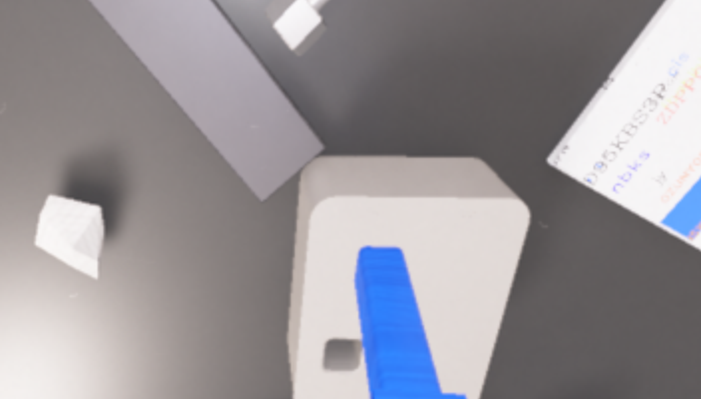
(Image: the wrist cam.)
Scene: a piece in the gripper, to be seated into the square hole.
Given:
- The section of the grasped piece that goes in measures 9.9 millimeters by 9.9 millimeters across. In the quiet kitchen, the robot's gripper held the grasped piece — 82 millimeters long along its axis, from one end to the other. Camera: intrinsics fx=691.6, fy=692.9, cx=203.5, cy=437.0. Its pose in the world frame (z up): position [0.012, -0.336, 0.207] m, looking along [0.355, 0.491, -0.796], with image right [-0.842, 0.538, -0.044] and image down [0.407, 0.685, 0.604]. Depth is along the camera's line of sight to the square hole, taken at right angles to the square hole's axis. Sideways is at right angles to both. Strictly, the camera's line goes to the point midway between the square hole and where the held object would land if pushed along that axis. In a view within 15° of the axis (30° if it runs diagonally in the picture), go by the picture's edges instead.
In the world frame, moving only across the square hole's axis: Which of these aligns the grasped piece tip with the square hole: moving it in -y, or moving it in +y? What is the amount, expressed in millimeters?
+y, 31.0 mm

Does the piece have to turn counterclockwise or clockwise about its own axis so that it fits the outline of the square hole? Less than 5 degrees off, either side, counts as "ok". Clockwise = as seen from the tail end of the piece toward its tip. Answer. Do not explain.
ok

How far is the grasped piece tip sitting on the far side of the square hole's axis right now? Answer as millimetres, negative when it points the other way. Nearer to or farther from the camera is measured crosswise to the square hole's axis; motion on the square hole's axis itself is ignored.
-34.3

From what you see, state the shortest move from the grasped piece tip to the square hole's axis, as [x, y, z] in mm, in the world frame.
[20.4, 31.0, 0.0]

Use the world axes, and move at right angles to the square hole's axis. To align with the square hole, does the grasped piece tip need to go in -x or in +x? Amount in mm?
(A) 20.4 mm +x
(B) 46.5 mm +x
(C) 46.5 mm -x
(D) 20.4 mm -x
A

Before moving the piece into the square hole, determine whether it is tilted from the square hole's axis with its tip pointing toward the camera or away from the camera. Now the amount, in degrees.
toward, 1 degree

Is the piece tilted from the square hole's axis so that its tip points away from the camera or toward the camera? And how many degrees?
toward, 1 degree

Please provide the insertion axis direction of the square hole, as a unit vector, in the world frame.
[0.00, 0.00, -1.00]

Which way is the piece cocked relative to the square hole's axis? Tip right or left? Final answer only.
right

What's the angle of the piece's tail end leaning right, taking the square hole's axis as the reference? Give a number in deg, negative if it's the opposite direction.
-4
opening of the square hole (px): [343, 356]
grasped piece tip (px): [378, 267]
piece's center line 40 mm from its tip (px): [398, 365]
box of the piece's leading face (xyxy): [352, 245, 404, 288]
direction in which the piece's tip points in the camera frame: [0.11, -0.63, 0.77]
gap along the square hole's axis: 24.2 mm
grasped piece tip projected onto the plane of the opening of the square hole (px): [363, 227]
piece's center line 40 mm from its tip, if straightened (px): [413, 359]
